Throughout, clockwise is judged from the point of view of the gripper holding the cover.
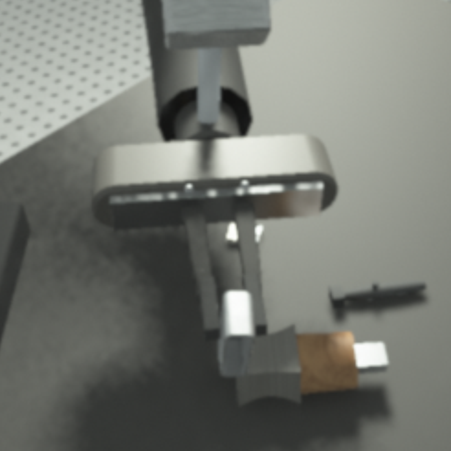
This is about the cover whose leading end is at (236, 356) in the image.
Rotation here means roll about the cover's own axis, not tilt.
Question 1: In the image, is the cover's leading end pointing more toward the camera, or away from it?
toward
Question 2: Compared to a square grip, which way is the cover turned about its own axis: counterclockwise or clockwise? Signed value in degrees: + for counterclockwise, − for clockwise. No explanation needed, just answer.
5.0
